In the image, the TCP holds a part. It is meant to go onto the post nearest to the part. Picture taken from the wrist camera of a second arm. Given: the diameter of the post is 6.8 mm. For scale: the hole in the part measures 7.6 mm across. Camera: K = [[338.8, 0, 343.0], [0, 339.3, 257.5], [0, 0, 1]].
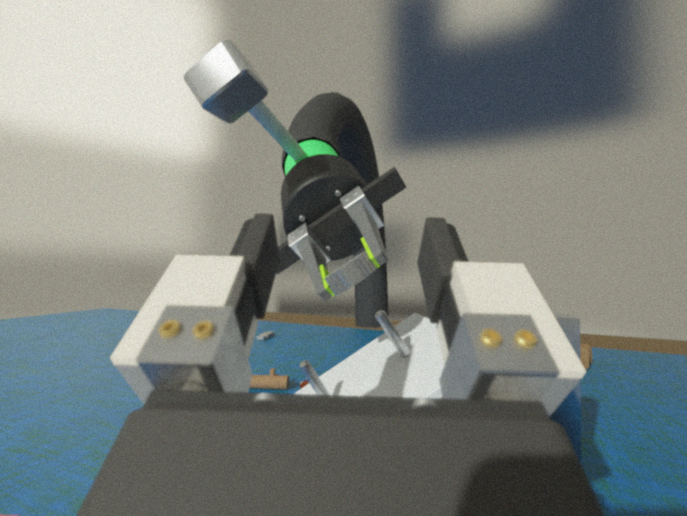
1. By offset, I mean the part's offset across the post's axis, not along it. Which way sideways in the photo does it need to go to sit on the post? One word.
right
